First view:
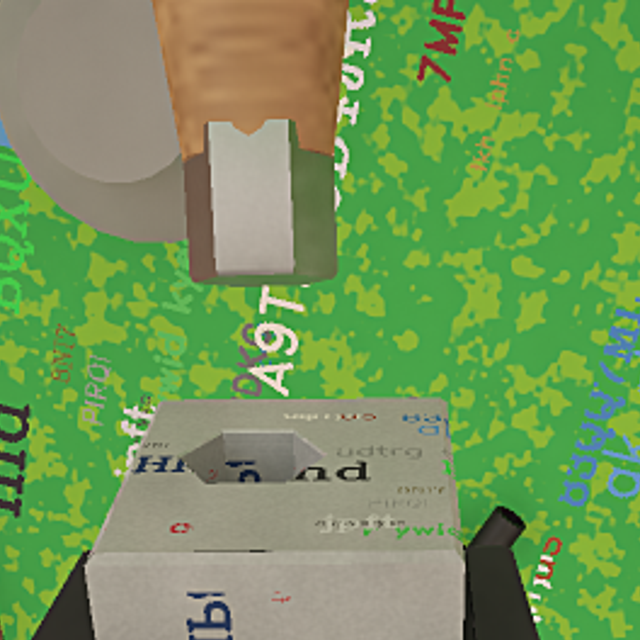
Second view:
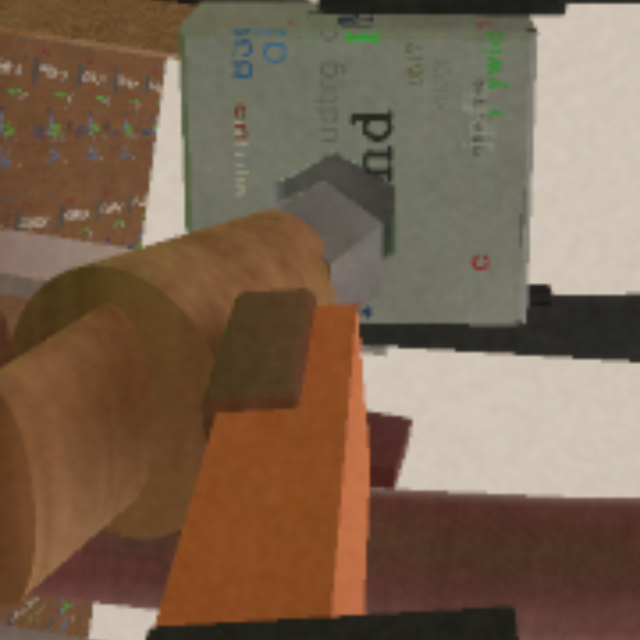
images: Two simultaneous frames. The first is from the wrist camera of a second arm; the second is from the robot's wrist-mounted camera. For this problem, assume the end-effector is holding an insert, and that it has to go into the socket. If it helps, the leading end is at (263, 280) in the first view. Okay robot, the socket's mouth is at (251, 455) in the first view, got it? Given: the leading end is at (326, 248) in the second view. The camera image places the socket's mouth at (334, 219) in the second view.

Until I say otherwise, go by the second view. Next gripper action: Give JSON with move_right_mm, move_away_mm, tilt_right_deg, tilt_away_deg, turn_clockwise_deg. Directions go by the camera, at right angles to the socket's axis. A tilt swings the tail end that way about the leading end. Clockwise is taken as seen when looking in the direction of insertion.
{"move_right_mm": 0.6, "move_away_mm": 3.1, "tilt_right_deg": 20, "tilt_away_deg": -4, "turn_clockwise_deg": -1}
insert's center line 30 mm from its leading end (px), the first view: (252, 31)
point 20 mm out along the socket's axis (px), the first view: (241, 312)
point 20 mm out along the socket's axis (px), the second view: (328, 261)
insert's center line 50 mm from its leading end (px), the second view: (132, 393)
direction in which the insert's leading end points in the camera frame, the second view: [0.36, -0.32, 0.88]
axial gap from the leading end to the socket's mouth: 24.0 mm
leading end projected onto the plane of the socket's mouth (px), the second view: (333, 199)
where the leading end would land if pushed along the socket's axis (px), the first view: (274, 454)

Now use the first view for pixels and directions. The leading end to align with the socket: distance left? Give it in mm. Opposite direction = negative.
3.1
